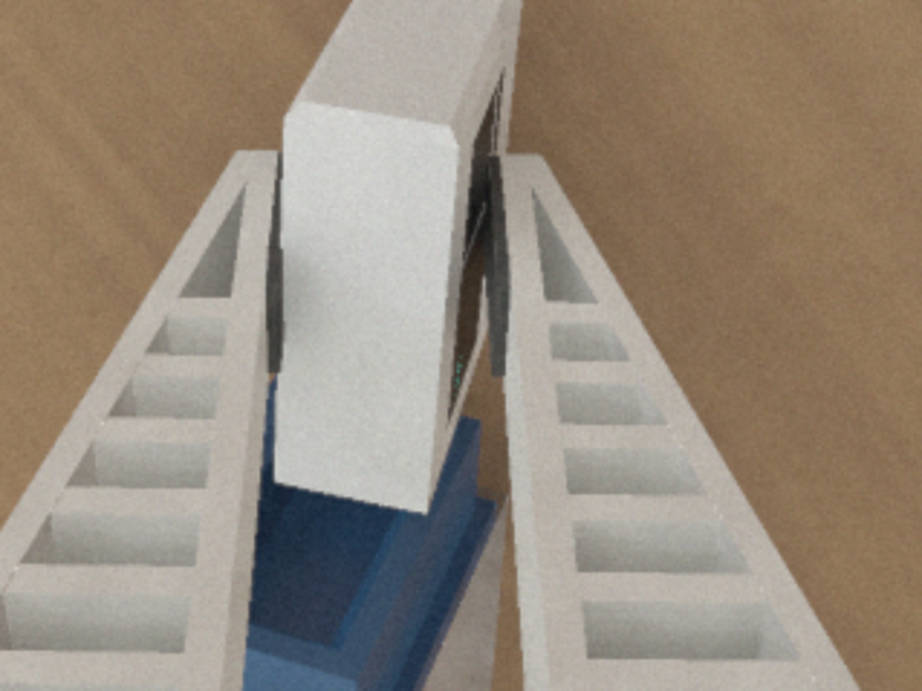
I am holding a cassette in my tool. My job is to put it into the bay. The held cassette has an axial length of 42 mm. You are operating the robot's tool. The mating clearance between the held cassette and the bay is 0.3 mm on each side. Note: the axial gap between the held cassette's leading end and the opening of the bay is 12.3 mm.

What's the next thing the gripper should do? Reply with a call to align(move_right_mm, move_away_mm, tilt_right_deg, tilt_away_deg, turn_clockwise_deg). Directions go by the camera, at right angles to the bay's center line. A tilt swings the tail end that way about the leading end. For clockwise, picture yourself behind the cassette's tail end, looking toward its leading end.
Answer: align(-7.1, -1.6, -1, -1, 6)

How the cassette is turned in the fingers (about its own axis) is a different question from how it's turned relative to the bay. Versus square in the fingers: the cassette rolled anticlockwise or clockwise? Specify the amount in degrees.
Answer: clockwise, 13°

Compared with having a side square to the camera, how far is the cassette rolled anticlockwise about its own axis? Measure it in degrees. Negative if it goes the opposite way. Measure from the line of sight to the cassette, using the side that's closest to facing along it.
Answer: -11

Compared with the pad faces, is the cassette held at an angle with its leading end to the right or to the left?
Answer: left
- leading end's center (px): (387, 408)
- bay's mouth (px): (314, 508)
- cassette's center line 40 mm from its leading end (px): (411, 55)
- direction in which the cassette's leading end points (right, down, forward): [-0.05, 0.85, 0.52]
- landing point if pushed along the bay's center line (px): (383, 499)
